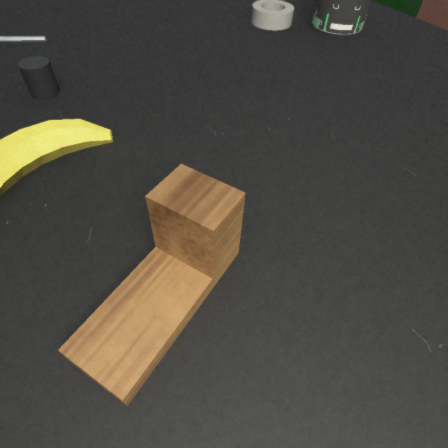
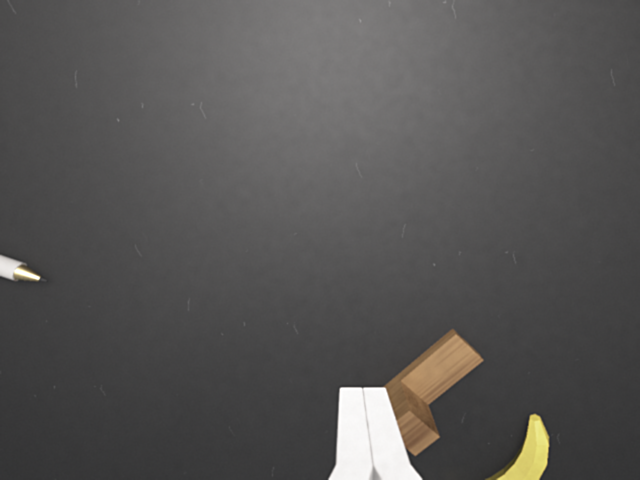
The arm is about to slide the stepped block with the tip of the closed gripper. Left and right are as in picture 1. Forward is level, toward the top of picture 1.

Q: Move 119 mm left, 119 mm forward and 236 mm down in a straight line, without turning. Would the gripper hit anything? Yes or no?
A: Yes
